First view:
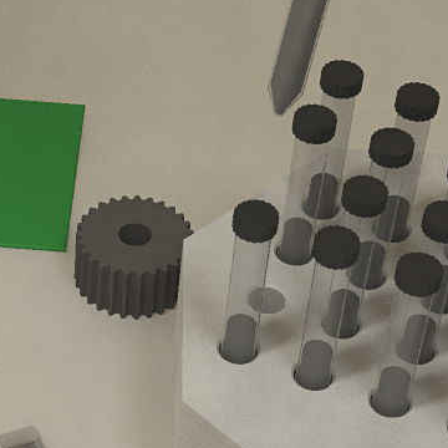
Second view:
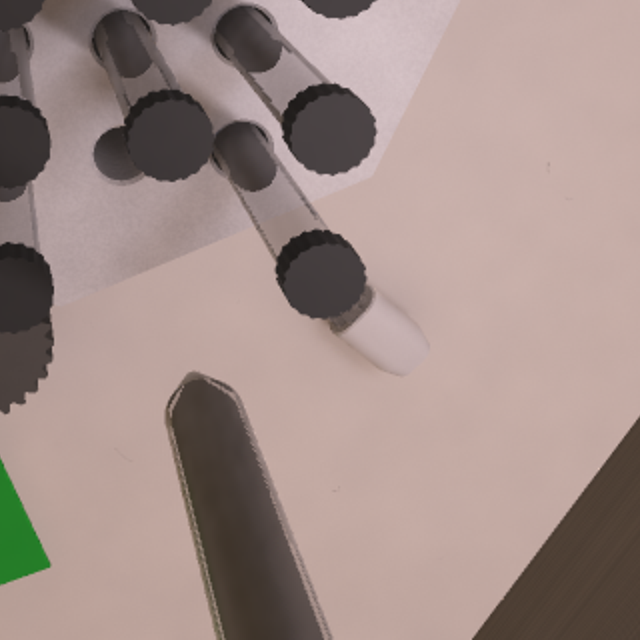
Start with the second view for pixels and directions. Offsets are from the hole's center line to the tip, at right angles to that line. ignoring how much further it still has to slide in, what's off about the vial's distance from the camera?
it's too far
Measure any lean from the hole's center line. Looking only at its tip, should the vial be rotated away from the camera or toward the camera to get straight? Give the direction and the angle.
Toward the camera, 6°
